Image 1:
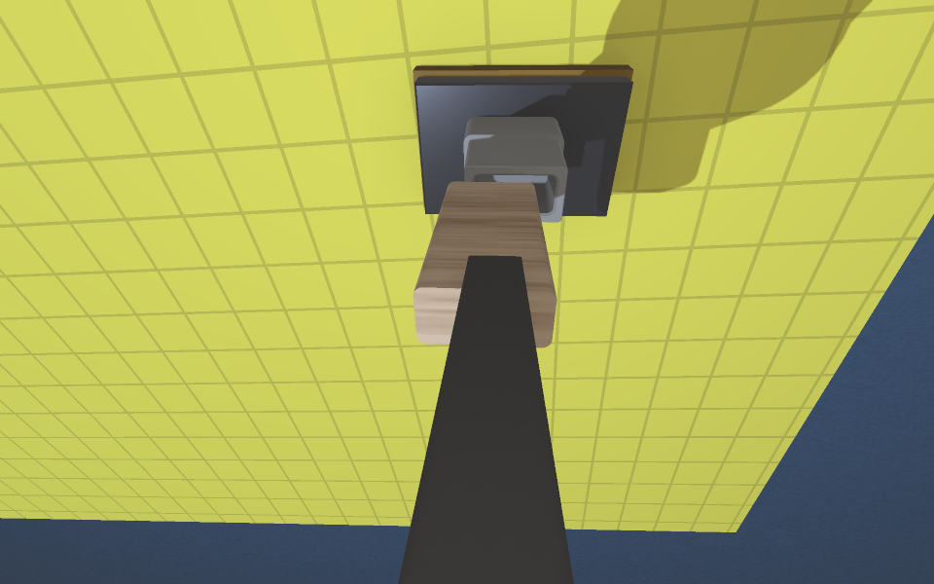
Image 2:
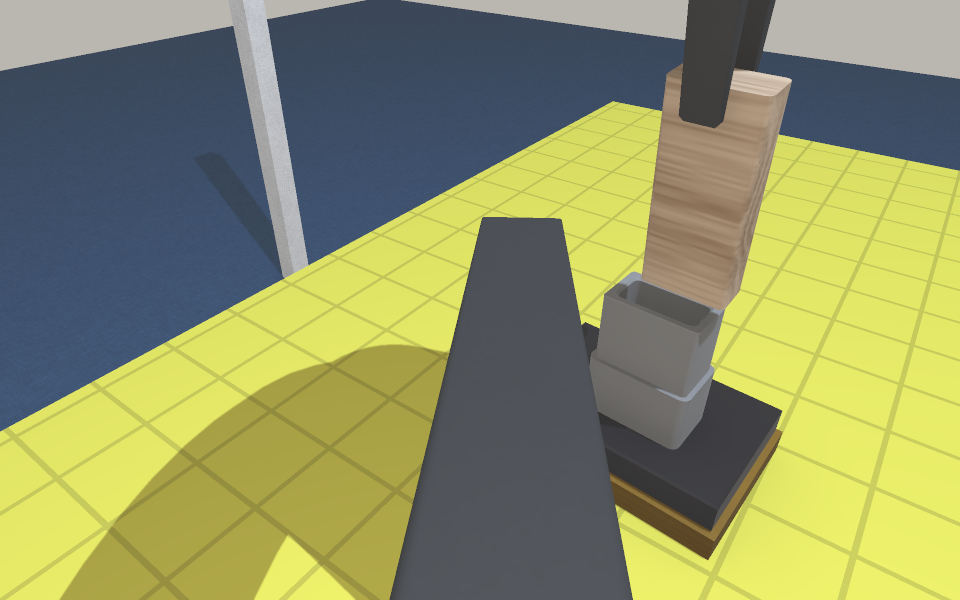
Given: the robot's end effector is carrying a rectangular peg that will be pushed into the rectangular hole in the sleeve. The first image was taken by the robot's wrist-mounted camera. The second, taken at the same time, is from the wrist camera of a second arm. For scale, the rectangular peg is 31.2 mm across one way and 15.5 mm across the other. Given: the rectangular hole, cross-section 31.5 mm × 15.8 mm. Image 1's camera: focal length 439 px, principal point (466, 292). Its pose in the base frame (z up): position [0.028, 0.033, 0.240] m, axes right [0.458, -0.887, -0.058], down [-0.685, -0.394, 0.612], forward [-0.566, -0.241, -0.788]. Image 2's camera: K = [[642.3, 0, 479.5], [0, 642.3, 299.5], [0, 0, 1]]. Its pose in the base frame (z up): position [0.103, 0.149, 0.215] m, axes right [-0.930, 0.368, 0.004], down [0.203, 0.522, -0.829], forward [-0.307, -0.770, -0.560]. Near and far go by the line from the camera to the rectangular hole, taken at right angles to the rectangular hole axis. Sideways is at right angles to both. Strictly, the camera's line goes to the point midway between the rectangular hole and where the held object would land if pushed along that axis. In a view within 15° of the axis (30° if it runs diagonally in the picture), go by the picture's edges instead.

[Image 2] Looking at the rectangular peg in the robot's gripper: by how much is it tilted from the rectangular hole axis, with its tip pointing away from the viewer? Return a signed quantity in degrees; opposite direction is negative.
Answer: +6
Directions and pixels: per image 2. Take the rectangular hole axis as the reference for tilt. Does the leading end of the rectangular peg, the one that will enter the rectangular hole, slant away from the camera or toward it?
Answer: away
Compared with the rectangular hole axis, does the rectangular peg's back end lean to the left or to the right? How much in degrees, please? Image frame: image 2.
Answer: left, 2°
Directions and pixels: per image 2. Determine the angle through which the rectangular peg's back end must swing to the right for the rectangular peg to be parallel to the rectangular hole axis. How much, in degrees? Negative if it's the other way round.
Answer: +2
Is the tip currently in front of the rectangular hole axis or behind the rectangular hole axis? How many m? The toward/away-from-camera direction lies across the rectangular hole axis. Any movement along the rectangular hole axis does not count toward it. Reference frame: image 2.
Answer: in front, 0.006 m
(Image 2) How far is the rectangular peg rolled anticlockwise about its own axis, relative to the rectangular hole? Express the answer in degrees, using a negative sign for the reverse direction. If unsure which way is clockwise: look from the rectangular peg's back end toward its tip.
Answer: 0
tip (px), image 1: (490, 202)
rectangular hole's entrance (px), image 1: (514, 195)
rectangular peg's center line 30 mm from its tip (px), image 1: (488, 237)
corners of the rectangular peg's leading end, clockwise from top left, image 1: (447, 181), (535, 182), (532, 223), (448, 221)
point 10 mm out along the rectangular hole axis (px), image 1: (515, 207)
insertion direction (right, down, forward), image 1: [0.06, -0.61, 0.79]
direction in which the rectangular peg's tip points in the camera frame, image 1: [0.07, -0.53, 0.85]
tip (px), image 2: (689, 283)
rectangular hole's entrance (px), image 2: (664, 300)
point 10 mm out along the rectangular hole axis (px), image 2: (668, 277)
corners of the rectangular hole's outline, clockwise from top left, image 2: (616, 293), (636, 277), (713, 306), (694, 325)
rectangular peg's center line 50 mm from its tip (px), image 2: (713, 153)
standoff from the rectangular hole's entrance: 0.013 m
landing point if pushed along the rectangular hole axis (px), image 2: (683, 312)
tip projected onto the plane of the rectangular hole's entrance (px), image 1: (491, 188)
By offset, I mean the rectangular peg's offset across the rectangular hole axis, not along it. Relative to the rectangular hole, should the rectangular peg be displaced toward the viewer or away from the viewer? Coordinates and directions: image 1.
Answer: Away from the viewer
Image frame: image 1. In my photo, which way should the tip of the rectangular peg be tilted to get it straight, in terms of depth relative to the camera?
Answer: Toward the camera
